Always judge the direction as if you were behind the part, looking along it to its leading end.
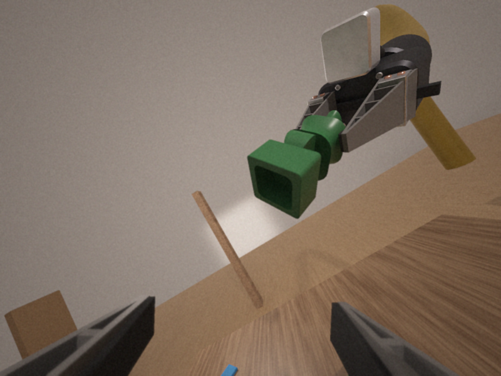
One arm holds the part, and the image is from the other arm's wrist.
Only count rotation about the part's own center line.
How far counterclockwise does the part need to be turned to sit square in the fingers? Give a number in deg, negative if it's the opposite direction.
-19
